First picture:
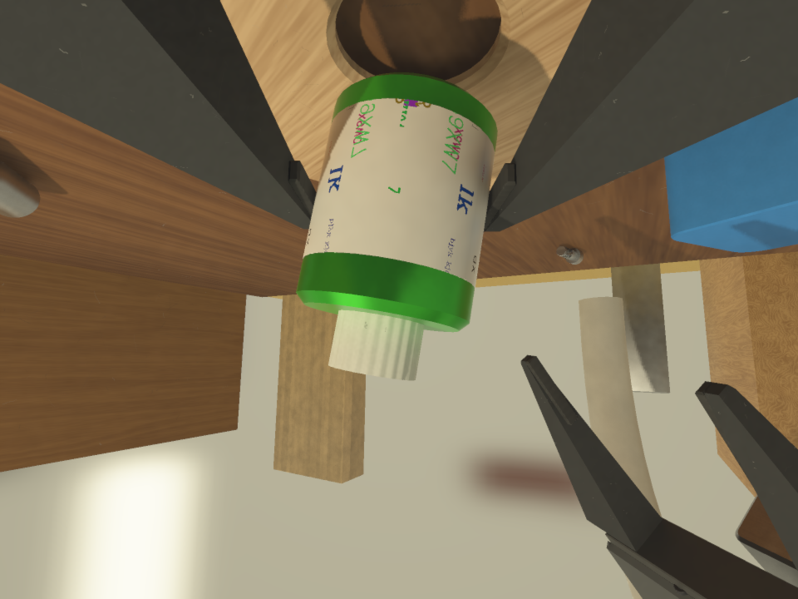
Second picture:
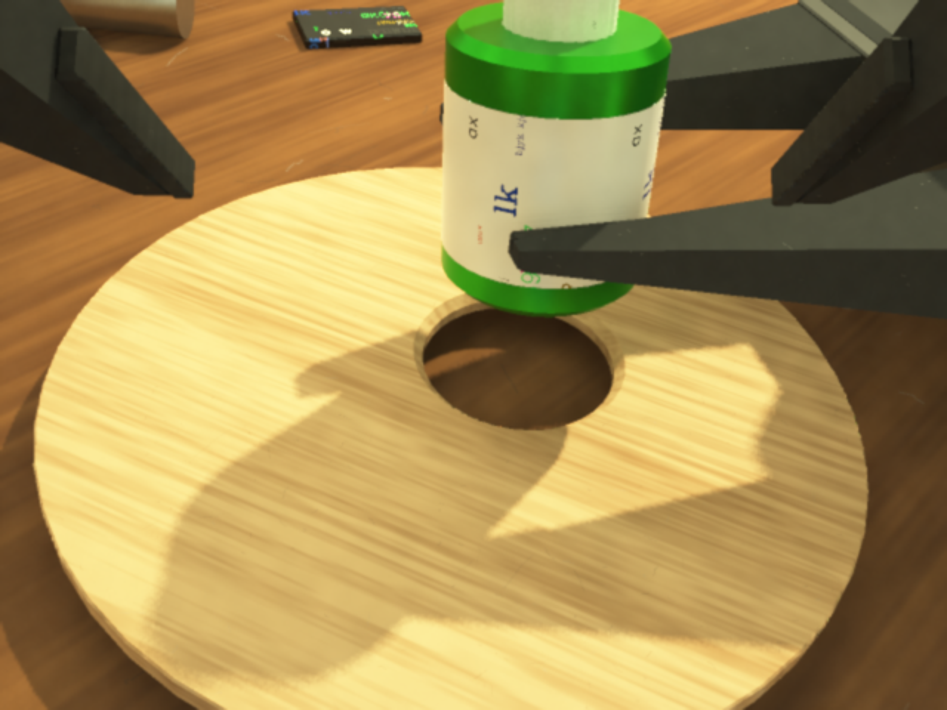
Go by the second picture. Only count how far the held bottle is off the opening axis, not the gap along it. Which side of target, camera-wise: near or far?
Far.

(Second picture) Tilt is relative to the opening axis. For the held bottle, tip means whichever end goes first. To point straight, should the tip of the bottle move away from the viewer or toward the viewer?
away

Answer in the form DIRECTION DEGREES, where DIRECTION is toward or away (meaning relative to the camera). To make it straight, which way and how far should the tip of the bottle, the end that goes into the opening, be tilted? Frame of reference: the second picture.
away 8

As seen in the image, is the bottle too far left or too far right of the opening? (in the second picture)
Too far right

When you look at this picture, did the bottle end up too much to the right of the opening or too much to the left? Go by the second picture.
right

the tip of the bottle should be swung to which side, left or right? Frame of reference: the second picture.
left
